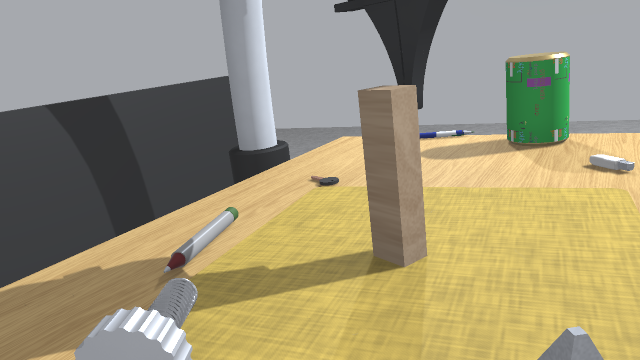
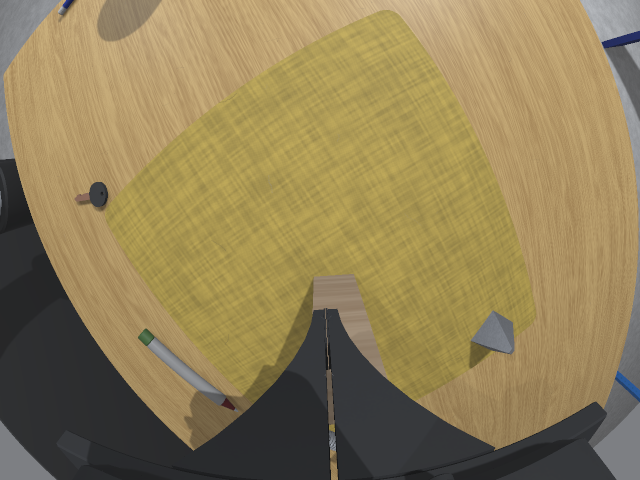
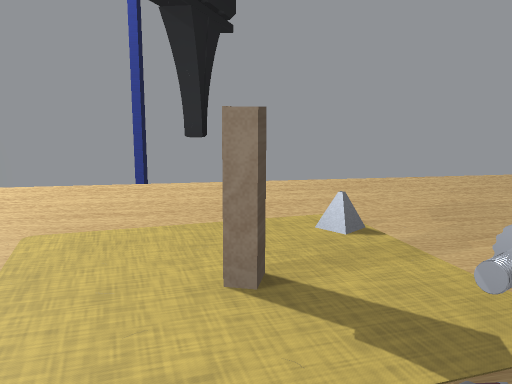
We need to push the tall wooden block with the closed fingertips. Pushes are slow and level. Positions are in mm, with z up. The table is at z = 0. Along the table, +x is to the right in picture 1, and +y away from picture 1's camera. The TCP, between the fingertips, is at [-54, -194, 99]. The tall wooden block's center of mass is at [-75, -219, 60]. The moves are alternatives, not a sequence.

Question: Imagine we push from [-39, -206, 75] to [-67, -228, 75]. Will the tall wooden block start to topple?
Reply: Yes.

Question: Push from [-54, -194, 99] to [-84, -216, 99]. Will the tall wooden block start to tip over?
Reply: Yes

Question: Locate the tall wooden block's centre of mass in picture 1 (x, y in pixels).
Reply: [393, 175]

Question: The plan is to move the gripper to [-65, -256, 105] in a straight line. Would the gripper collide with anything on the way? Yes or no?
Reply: Yes

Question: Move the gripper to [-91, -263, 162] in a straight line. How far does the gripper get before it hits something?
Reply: About 19 mm
